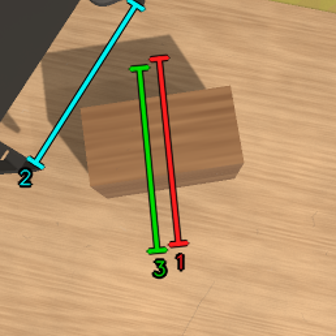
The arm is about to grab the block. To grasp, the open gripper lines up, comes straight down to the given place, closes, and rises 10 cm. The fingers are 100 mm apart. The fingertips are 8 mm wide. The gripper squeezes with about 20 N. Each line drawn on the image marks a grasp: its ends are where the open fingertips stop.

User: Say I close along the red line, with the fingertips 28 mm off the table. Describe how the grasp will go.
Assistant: It's held firmly, and lifts cleanly.
